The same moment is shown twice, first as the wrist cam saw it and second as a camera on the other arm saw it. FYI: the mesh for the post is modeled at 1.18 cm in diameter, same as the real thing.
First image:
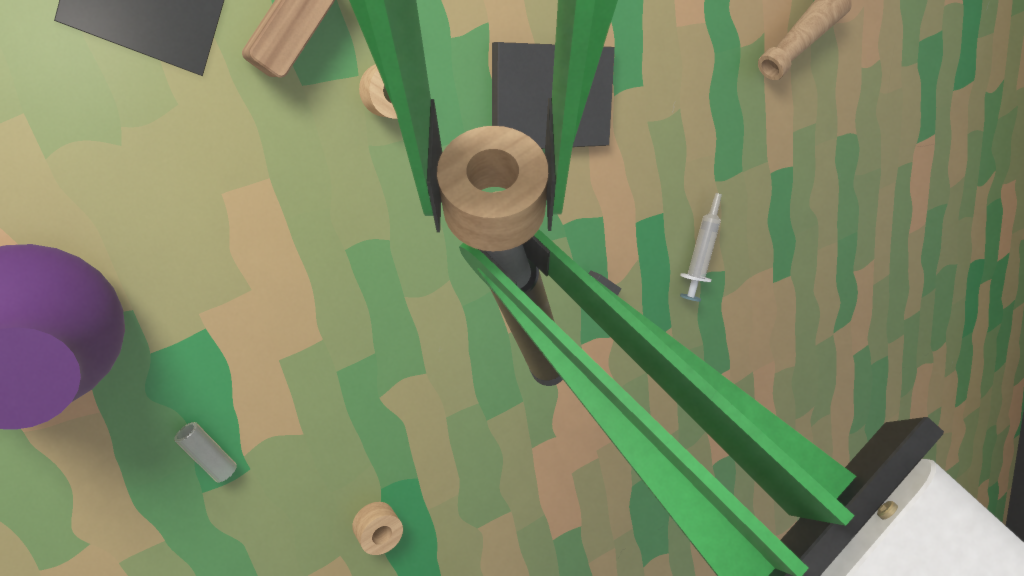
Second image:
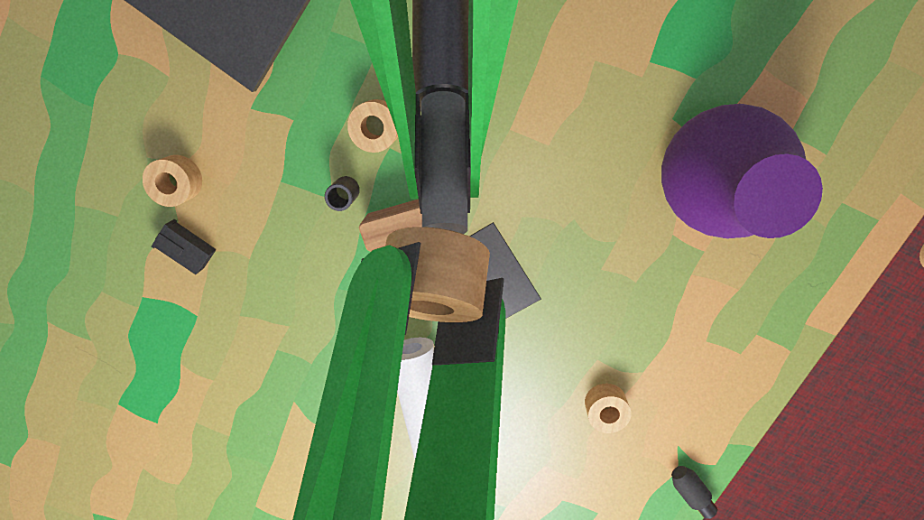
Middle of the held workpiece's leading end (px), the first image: (494, 207)
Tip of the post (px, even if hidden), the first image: (490, 217)
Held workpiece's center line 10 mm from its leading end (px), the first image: (493, 184)
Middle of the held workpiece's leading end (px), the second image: (438, 247)
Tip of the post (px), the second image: (444, 230)
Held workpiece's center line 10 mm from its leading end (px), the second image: (432, 285)
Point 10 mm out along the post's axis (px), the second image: (445, 268)
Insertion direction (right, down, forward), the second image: [-0.02, -0.97, 0.26]
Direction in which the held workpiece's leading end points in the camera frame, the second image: [0.13, -0.94, 0.32]
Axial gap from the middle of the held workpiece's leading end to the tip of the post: 4.8 mm
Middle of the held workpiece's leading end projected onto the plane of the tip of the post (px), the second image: (438, 229)
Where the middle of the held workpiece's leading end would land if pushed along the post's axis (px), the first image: (497, 216)
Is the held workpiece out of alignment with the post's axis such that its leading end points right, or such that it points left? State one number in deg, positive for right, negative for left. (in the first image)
-9
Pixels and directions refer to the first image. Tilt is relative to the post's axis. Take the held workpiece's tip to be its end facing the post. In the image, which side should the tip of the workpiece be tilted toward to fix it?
Right
